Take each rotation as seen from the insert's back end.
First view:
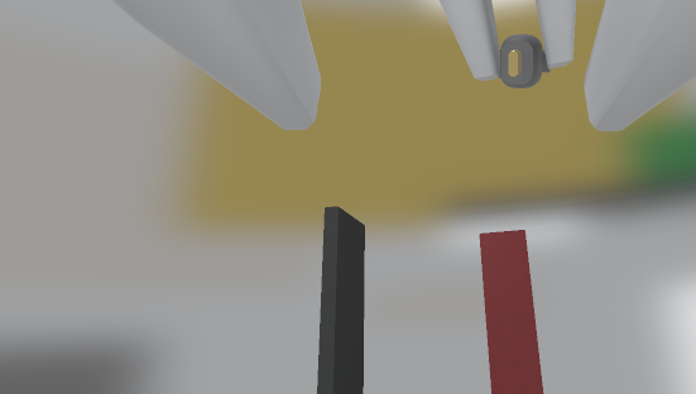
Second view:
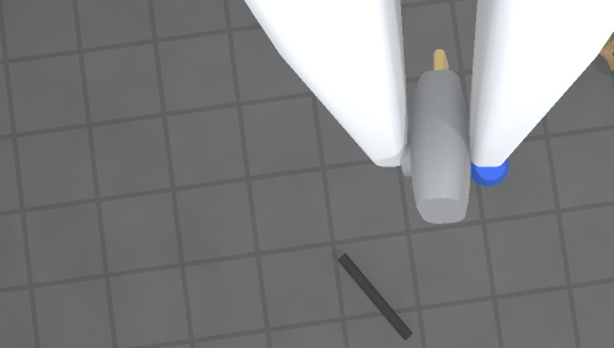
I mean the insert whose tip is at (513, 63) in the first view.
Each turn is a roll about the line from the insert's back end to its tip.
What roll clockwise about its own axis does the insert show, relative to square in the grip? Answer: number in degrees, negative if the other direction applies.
-11
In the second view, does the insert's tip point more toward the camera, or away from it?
away
